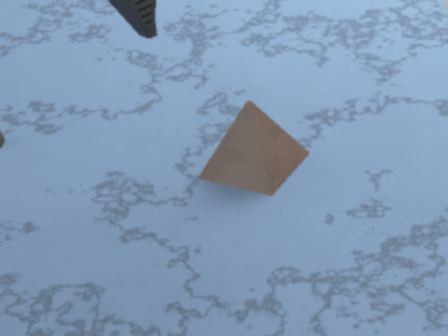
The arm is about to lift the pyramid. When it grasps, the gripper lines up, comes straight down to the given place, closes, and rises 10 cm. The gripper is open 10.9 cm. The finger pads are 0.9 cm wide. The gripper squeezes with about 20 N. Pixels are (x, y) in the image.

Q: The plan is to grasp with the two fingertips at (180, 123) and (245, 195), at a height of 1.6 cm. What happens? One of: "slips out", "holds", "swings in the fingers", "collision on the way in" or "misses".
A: slips out
